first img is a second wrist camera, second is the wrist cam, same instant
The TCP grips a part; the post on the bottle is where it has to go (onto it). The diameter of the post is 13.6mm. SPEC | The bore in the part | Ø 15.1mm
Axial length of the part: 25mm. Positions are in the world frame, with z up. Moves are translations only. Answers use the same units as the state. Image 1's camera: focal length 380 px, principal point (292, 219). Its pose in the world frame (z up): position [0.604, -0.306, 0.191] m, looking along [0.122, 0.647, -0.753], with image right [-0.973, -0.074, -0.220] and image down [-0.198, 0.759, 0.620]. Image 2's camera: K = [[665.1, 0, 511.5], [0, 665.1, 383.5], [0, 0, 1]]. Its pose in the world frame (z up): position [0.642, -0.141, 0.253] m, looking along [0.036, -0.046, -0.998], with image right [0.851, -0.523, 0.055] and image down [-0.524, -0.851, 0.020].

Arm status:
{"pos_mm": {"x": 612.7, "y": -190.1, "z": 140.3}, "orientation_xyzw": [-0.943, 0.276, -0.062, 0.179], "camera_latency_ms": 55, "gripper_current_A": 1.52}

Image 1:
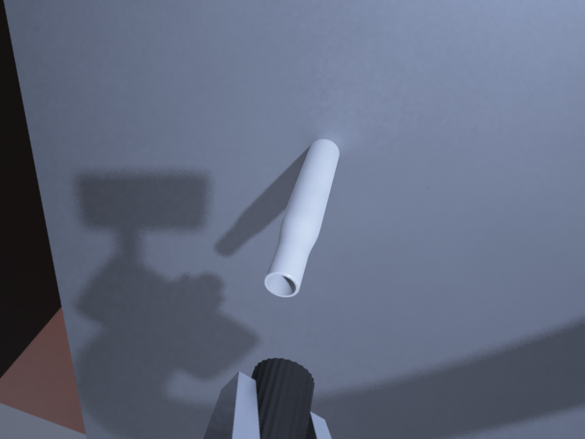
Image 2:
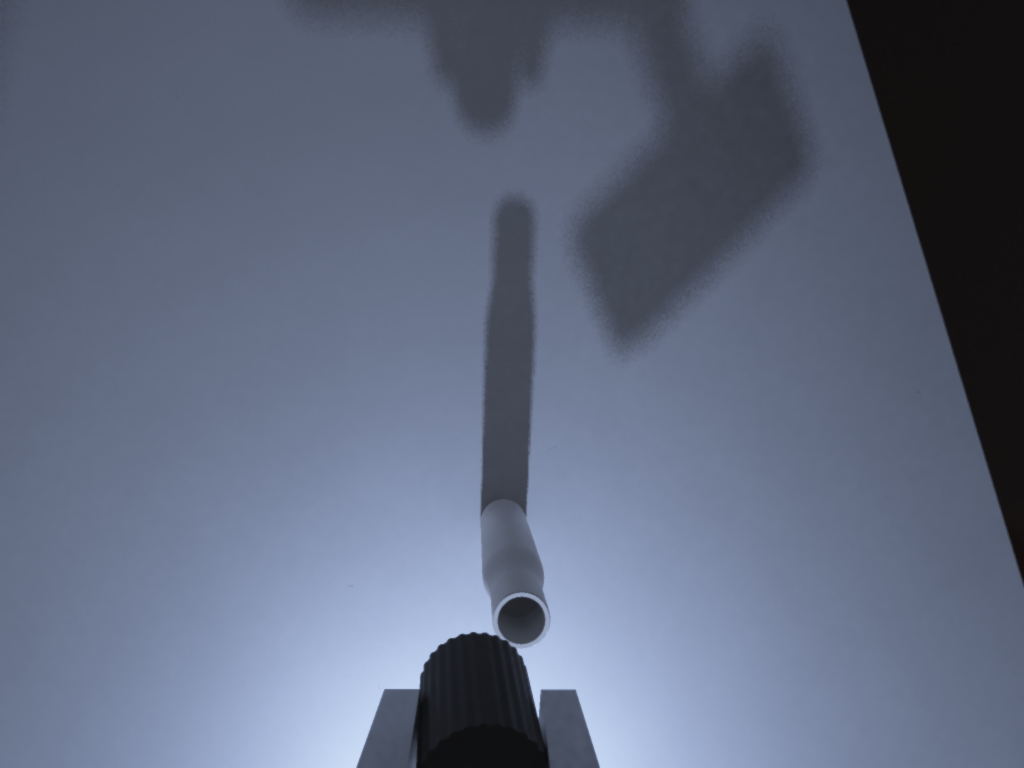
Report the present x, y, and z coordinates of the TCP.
{"x": 612.7, "y": -190.1, "z": 140.3}
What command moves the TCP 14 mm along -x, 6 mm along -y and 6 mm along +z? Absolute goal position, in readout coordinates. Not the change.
{"x": 598.7, "y": -196.1, "z": 146.3}
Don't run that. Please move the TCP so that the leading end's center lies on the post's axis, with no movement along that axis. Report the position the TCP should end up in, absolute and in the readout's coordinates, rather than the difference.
{"x": 621.6, "y": -196.4, "z": 140.3}
